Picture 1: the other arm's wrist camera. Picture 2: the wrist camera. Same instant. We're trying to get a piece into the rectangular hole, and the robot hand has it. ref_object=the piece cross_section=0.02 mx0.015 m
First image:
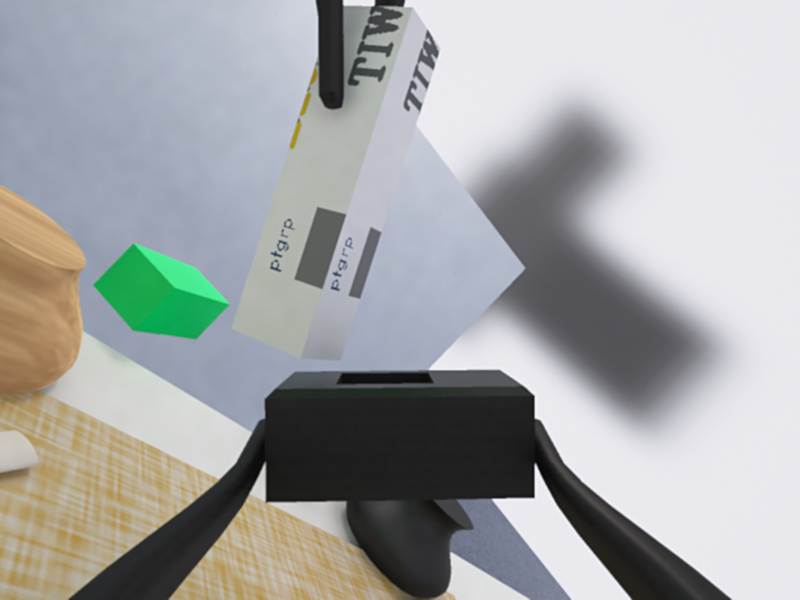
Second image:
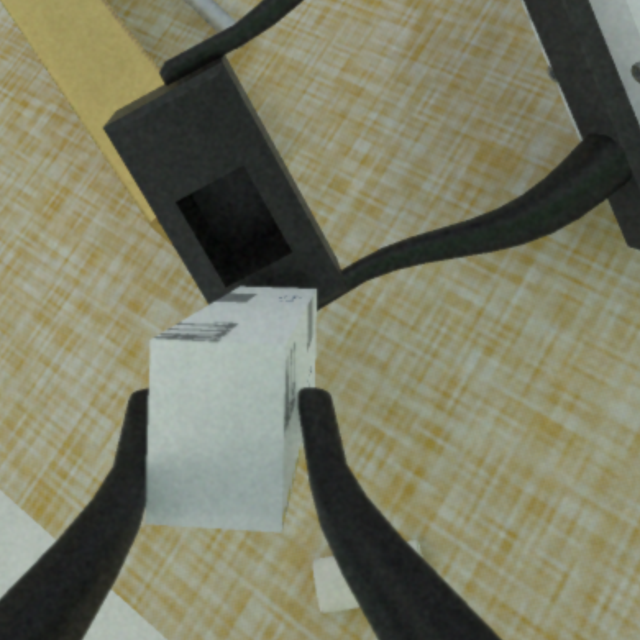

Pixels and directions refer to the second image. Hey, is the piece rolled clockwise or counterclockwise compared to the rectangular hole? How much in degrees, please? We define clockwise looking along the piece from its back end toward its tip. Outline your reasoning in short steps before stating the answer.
Across its tip, its midline runs from (239, 338) to (315, 341)
Matched to the rectangular hole, that would run from (243, 357) to (311, 322)
So it's rolled about 29° clockwise
Answer: 29 deg clockwise
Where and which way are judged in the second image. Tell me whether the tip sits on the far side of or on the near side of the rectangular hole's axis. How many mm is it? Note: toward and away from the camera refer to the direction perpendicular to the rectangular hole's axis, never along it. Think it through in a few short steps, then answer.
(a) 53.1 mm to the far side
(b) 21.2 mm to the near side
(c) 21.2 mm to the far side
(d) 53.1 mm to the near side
The second image: tip at (277, 339), rectangular hole at (234, 227)
The first image: tip at (286, 344), rectangular hole at (385, 378)
Let g be the gap along the axis, d the offset away from the second image's camera, and s the offset to the right in the second image
s ≈ 6.7 mm
In the second image it looks 21.8 mm out along the axis: 0.29 g + 0.95 d - 0.06 s = 21.8
In the first image it looks 7.6 mm out along the axis: 0.99 g + 0.07 d - 0.14 s = 7.6
Solving: g = 7.1 mm, d = 21.2 mm
Answer: c
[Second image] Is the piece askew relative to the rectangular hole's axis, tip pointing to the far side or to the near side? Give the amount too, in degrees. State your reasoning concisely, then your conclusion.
Tip at (277, 339)
50 mm back along its center line: (243, 390)
If it were straight, that would be at (295, 491)
The difference has a component of 94.7 px to the near side
At about 6.54 px/mm, that's 94.7 / 6.54 = 14.5 mm
Its back end leans asin(14.5 / 50) = 17° that way, so its tip points to the far side
Answer: 17 deg to the far side
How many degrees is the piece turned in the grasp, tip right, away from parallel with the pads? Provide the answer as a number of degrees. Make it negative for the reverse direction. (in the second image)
+8
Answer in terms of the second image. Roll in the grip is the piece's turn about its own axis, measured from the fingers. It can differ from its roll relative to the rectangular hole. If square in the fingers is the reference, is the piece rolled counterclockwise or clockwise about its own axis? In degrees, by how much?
1 deg clockwise
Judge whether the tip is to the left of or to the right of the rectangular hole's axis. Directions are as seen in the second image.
right
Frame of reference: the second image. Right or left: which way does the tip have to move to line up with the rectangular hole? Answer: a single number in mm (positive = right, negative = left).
-6.7
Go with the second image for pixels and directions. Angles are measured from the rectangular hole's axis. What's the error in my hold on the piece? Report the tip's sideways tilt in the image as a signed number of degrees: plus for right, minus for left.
7°
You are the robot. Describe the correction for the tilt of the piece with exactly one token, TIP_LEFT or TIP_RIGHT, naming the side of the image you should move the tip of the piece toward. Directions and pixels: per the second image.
TIP_LEFT
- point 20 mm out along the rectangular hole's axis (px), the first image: (384, 286)
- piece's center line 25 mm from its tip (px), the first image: (320, 238)
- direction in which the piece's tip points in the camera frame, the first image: [-0.31, 0.95, 0.01]
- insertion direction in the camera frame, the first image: [0.01, 1.00, 0.01]
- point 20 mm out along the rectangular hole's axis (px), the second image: (234, 261)
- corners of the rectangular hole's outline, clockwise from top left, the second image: (175, 202), (243, 165), (292, 252), (225, 287)
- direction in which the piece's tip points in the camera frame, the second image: [0.11, 0.04, 0.99]
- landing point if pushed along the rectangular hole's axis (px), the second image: (275, 324)
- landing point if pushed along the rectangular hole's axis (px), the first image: (287, 377)
